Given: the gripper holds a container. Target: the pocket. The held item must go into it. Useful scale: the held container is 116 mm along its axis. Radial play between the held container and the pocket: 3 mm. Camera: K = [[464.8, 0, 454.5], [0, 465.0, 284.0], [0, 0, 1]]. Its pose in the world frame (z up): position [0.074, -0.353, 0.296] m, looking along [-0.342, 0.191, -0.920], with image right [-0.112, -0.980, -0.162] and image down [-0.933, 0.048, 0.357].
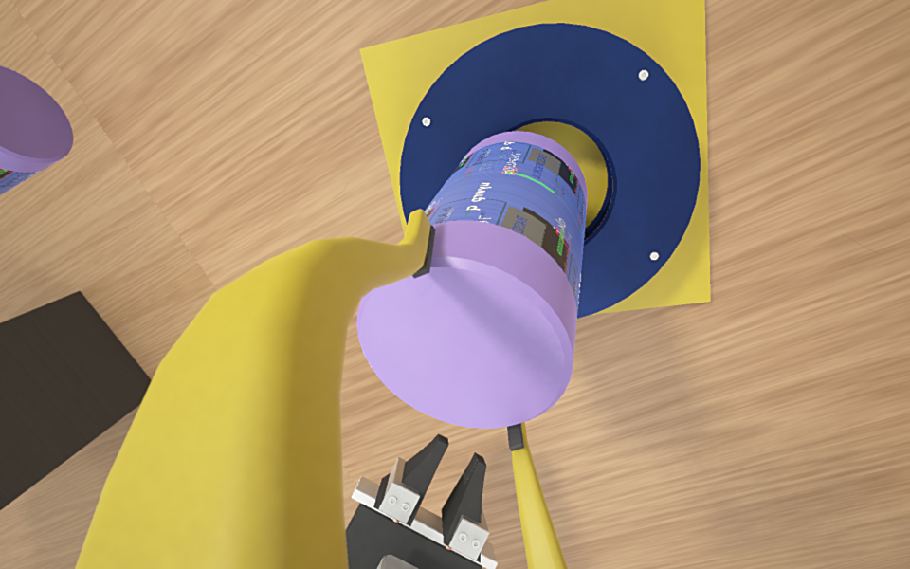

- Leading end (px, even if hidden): (518, 197)
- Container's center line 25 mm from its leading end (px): (509, 219)
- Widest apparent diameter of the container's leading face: 125 px
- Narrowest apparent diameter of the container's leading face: 116 px
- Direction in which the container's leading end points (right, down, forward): [0.26, -0.55, 0.79]
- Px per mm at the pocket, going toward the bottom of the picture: 1.9
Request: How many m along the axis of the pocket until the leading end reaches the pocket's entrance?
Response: Hard to tell from nearly end-on: roughly 0.005 to 0.032 m. A look from the side would settle it.
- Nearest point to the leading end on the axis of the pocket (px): (544, 200)
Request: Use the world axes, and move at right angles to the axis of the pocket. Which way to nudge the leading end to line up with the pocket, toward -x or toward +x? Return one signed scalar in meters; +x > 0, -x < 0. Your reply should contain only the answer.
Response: -0.003
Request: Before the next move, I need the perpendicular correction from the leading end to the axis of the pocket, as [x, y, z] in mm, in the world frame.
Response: [-2.8, -12.5, 0.0]
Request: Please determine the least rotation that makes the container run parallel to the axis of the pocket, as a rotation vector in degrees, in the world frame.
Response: [8, 12, 0]
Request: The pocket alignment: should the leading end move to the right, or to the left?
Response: Right
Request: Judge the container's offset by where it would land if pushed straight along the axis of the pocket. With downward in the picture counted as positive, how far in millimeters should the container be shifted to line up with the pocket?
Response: +1 mm
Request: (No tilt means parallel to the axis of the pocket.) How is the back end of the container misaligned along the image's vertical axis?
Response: Tilted down
